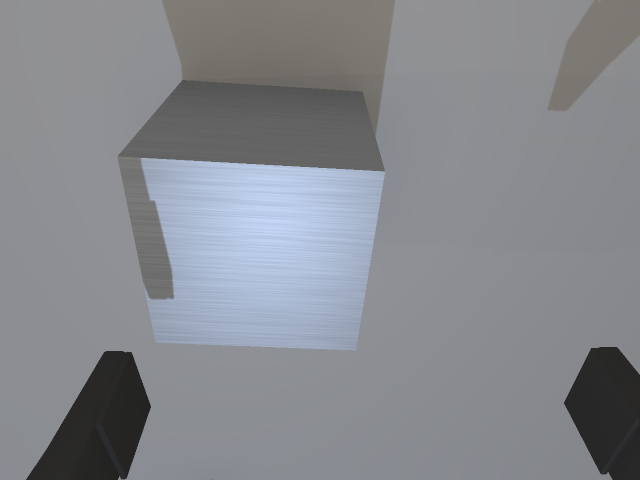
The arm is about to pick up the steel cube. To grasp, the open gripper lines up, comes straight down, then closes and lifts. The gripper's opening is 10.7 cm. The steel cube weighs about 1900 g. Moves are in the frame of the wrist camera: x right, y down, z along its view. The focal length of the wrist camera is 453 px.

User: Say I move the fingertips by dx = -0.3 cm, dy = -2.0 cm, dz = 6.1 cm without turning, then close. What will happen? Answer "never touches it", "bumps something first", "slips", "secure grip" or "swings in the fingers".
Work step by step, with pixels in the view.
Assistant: Open fingertips: (195, 277) and (477, 275)
Their height above the table: 2.7 cm
Way in: a finger hits the steel cube at (165, 325).
Answer: bumps something first

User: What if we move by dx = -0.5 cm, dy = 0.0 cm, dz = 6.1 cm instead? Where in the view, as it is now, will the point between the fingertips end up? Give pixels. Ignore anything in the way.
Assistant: (333, 329)

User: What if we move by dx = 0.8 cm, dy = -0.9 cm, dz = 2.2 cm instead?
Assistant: (381, 325)

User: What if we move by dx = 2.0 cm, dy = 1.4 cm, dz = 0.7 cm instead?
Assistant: (433, 423)

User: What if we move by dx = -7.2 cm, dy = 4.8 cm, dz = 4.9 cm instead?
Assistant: (145, 470)

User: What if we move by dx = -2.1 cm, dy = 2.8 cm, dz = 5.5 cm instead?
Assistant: (289, 407)

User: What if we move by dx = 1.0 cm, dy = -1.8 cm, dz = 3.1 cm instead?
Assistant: (384, 289)

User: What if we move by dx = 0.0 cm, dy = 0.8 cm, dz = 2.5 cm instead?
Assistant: (352, 380)
